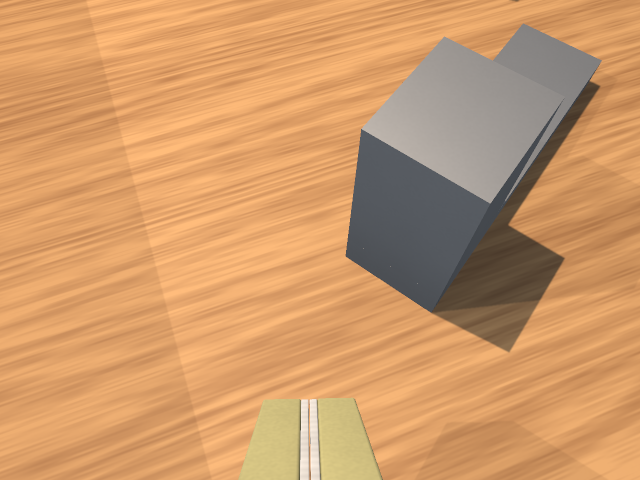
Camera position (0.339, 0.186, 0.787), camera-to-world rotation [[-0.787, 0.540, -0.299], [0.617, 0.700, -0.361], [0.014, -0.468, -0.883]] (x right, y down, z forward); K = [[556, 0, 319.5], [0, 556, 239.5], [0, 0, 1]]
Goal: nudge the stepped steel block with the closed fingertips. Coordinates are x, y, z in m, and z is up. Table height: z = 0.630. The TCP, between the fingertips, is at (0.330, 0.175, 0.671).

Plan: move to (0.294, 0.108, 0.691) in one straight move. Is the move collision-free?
Yes
